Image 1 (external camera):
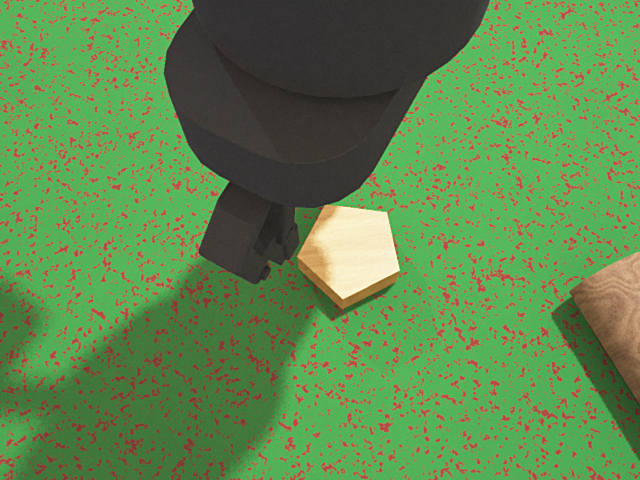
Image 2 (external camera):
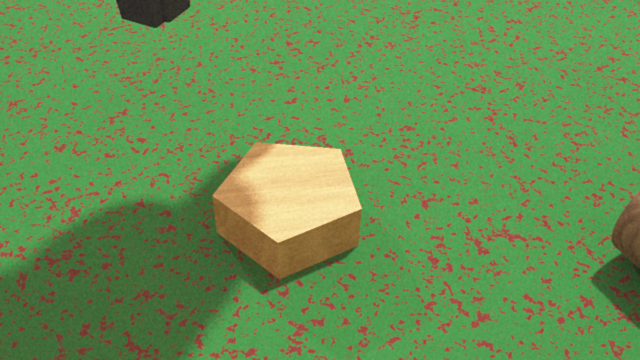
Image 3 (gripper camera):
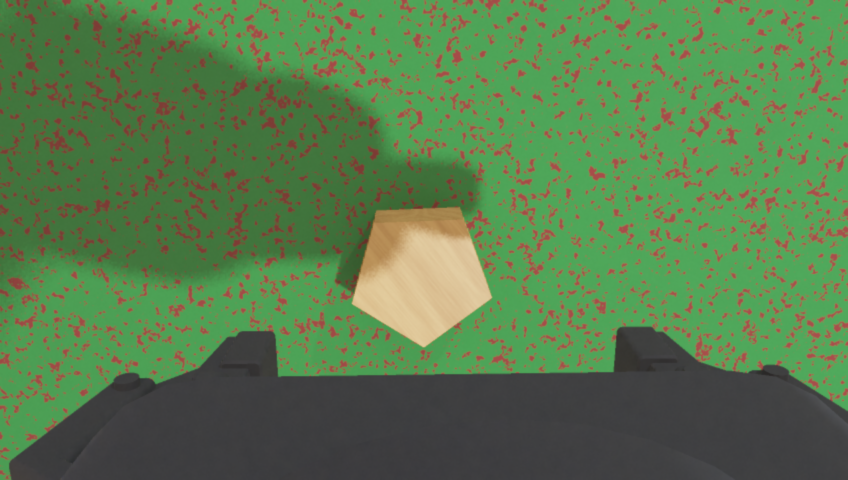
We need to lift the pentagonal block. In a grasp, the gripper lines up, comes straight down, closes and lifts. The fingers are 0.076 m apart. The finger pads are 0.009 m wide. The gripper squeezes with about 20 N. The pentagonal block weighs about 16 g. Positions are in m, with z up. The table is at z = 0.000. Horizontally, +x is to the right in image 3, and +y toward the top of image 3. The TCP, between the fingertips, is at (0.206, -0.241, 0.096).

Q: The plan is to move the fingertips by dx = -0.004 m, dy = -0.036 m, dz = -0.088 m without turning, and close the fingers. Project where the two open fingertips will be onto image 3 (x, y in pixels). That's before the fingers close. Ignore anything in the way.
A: (317, 338) and (528, 336)

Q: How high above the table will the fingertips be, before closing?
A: 0.008 m

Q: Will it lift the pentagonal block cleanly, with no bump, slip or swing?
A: No.

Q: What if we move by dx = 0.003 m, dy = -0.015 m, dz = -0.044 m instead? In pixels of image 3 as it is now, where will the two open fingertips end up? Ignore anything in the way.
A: (318, 335) and (577, 332)

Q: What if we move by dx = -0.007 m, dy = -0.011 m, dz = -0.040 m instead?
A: (281, 327) and (547, 324)
